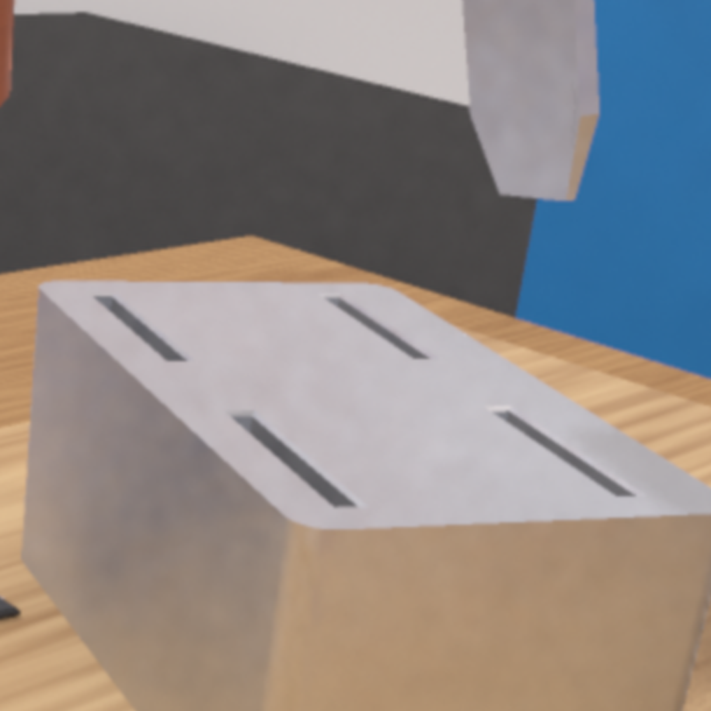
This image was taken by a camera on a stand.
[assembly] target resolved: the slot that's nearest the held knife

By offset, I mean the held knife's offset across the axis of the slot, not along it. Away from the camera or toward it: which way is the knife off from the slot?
toward
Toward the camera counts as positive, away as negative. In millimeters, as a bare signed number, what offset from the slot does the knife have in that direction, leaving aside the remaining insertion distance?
5.8
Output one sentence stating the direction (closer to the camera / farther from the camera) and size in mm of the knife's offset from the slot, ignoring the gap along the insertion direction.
The knife is 5.8 mm closer to the camera.
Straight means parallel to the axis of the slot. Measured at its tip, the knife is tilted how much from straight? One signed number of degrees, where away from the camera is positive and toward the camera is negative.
-4.8°
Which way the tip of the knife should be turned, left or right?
It should be turned to the left.
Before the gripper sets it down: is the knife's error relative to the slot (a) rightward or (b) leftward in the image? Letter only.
b
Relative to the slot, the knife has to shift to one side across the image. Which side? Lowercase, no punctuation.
right
